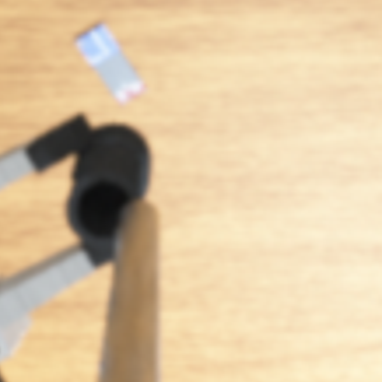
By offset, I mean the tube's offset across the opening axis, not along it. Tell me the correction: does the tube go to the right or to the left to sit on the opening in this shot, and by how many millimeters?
To the left, 9 millimeters
